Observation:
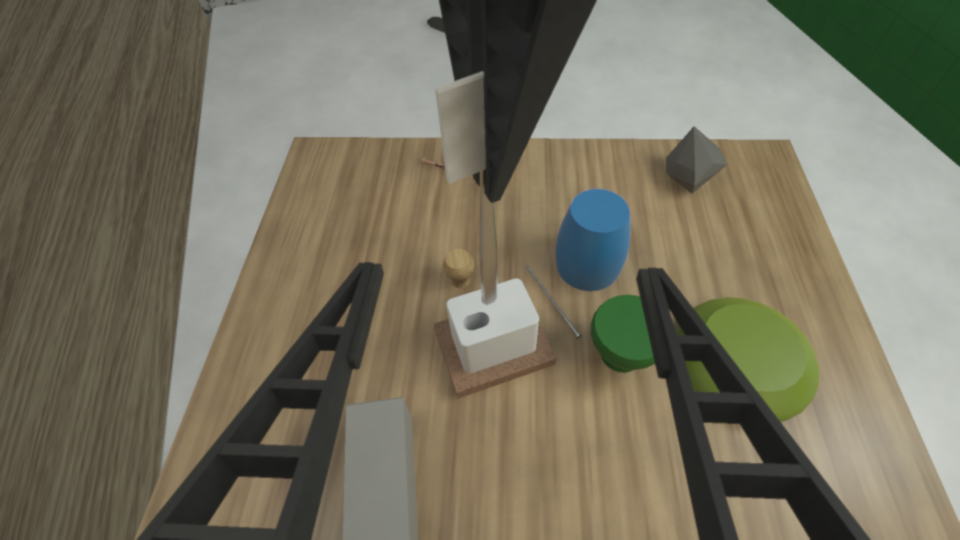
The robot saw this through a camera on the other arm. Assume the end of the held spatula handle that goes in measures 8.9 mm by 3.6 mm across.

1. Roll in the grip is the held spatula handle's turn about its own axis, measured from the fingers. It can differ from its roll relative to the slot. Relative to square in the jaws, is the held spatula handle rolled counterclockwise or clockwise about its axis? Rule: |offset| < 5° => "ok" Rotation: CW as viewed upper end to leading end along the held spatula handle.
ok
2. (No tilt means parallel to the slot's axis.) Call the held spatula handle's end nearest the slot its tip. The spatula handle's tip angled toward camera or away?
away
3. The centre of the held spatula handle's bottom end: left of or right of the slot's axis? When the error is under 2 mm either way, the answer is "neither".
Right
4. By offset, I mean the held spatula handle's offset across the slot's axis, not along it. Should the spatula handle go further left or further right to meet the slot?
left
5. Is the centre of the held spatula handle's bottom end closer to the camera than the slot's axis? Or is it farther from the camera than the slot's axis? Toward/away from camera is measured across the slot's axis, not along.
Closer
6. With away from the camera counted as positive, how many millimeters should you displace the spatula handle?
3.1 mm
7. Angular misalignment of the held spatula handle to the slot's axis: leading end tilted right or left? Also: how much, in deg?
0°
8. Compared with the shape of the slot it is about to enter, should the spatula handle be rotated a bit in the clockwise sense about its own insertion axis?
Yes
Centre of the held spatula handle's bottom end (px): (489, 302)
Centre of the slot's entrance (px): (476, 321)
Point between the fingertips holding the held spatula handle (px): (486, 189)
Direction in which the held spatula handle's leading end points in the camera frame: [0.03, 0.54, 0.84]
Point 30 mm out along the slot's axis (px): (473, 292)
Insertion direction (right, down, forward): [0.04, 0.58, 0.81]
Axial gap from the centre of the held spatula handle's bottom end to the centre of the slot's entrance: 24.5 mm
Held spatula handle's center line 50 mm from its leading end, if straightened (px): (487, 244)
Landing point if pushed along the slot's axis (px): (490, 324)
